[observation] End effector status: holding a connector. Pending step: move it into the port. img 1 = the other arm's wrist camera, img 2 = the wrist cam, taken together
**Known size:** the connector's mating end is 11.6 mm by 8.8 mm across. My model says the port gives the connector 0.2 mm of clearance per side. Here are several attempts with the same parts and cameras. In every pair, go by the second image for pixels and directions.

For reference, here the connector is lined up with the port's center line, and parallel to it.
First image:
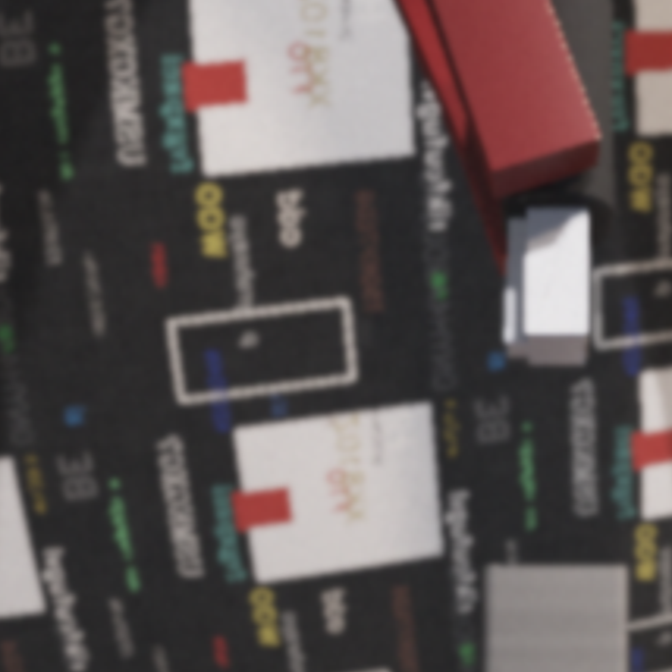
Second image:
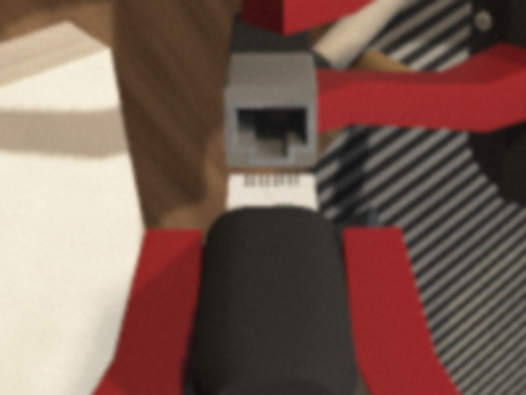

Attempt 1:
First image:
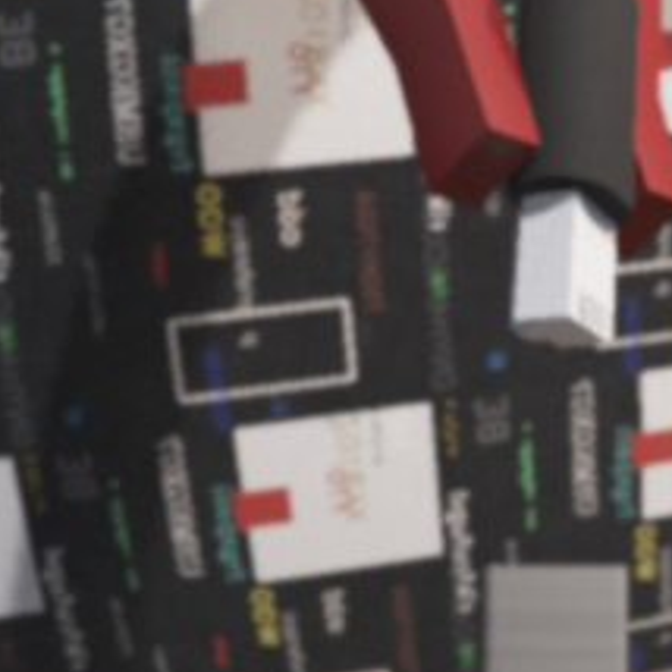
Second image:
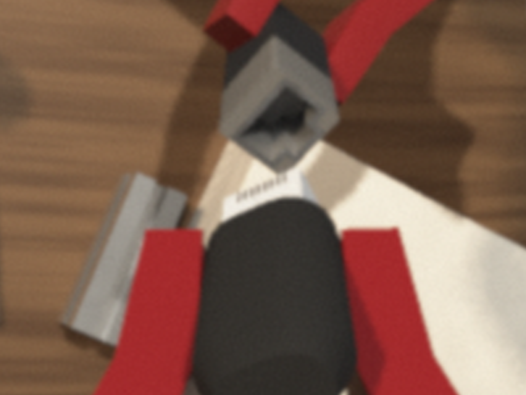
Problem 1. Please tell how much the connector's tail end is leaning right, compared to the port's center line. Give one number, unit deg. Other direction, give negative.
-0.2
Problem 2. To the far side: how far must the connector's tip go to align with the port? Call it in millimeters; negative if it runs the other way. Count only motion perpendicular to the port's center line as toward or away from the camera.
-0.3
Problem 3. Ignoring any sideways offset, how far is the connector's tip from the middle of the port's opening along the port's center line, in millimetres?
27.6 mm

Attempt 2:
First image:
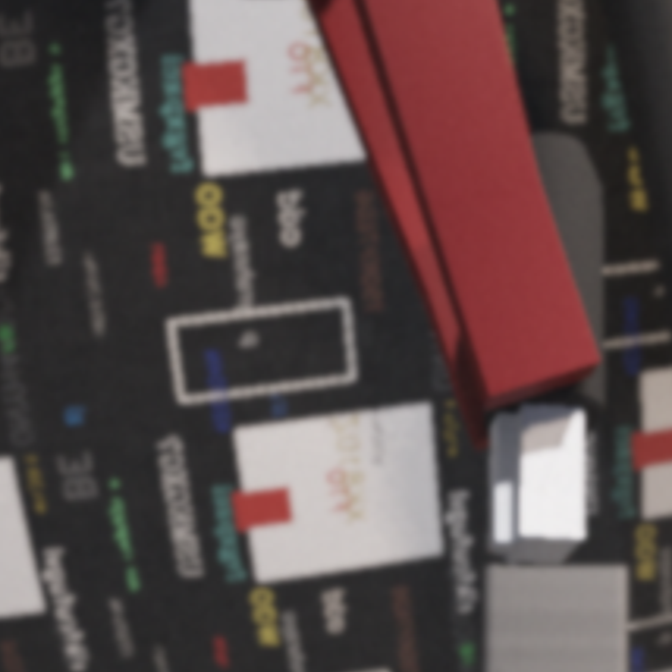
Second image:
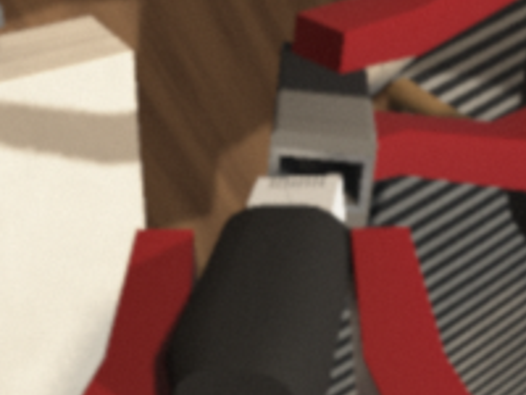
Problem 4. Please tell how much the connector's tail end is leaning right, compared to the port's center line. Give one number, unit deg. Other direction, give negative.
-6.6
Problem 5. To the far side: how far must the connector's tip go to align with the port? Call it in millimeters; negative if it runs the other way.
-1.2
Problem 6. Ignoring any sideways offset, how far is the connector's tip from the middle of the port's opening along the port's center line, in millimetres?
2.9 mm

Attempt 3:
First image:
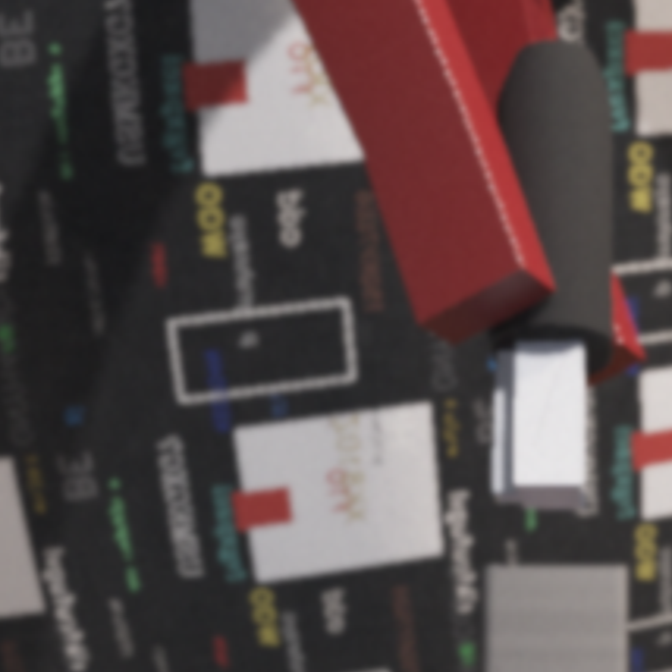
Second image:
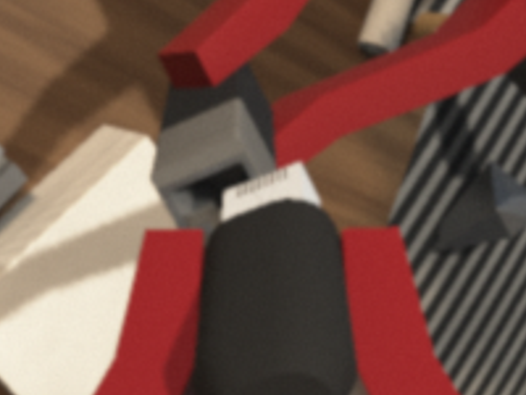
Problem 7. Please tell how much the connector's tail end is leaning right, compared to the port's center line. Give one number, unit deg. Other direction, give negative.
-1.0
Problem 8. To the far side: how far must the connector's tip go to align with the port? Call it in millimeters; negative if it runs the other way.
+3.6
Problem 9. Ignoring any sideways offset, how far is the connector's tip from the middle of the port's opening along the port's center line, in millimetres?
6.8 mm

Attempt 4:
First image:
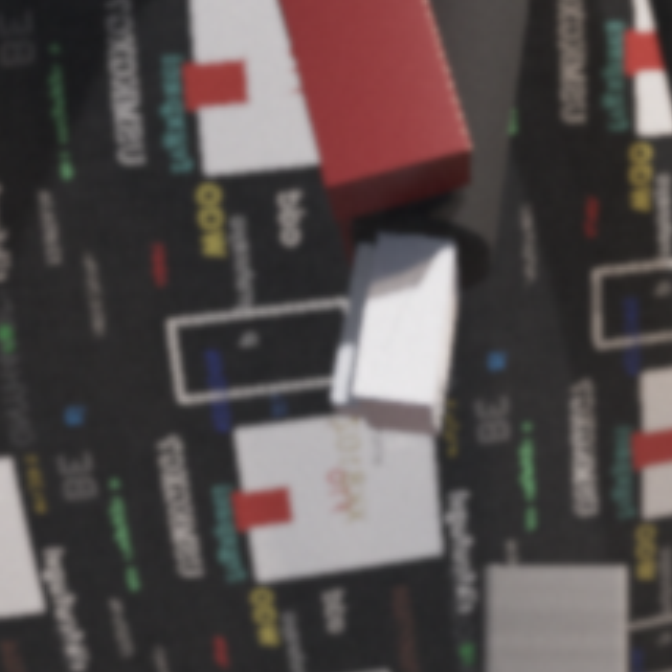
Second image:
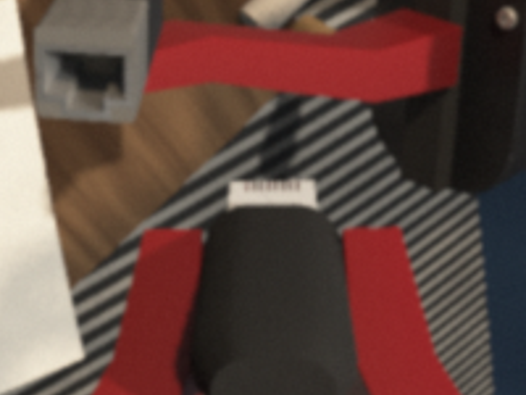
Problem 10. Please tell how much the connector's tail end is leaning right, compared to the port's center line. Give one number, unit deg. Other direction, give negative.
-1.3
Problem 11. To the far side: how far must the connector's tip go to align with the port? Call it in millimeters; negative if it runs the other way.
-9.0
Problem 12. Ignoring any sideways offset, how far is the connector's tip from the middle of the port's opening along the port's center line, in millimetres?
10.3 mm
